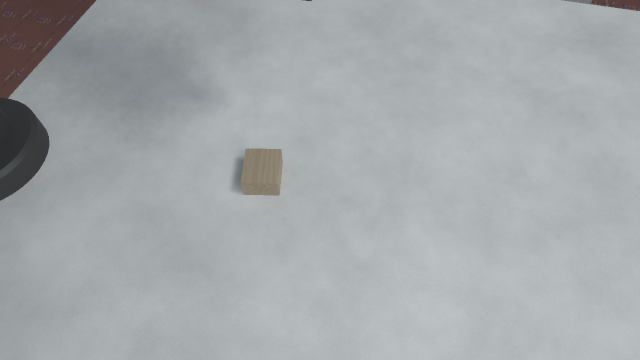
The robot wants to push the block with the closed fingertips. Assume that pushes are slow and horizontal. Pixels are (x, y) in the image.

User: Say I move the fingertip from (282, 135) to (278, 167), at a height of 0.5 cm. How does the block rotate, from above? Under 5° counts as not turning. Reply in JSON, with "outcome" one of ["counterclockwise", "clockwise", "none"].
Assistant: {"outcome": "clockwise"}
